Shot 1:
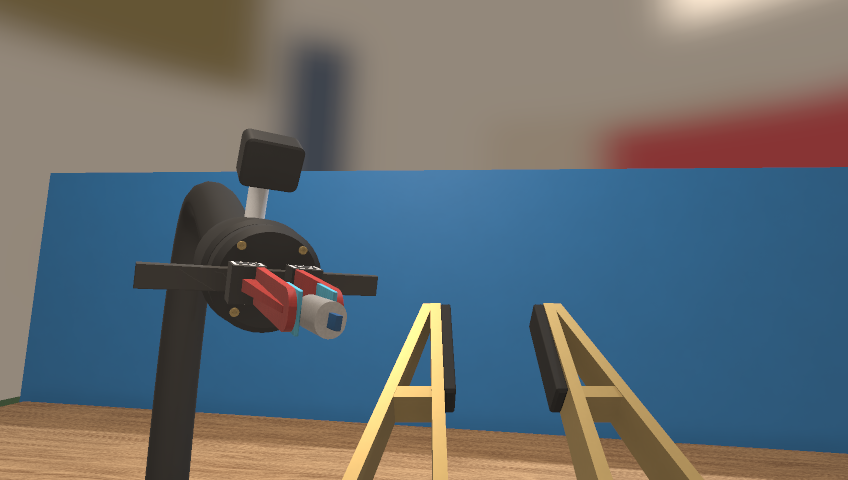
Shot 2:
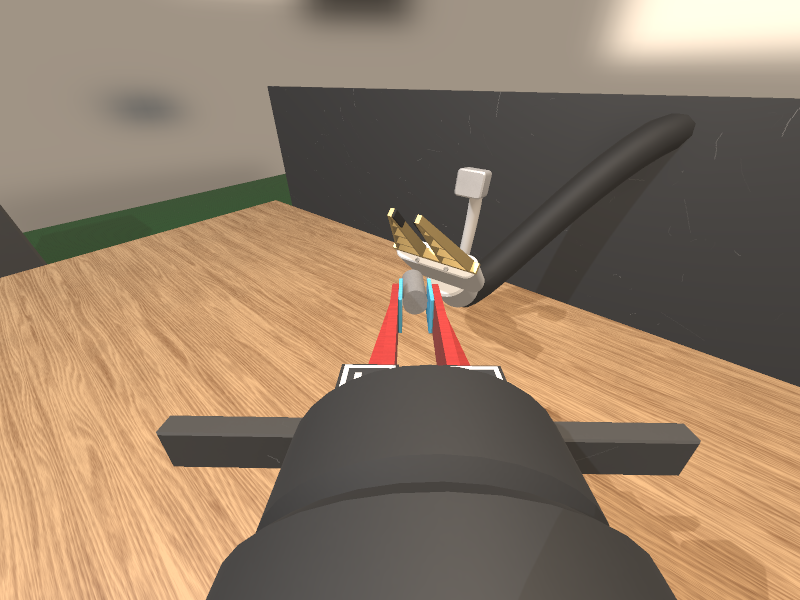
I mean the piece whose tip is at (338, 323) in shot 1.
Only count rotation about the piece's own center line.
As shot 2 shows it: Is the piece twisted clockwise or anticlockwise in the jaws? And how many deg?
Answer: 5° anticlockwise
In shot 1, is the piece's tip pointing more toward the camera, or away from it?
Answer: toward
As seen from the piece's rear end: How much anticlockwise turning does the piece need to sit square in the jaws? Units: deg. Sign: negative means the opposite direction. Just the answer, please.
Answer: -5
